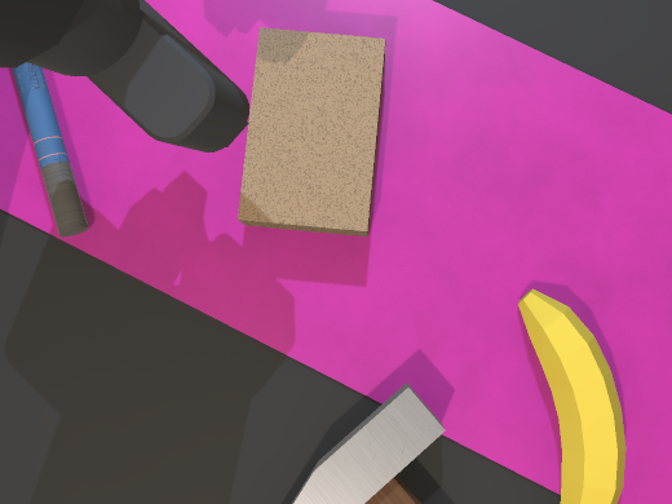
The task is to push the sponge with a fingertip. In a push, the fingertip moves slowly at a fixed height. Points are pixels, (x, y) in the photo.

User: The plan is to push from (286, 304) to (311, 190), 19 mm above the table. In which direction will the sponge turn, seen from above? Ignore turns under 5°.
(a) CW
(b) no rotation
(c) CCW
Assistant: b
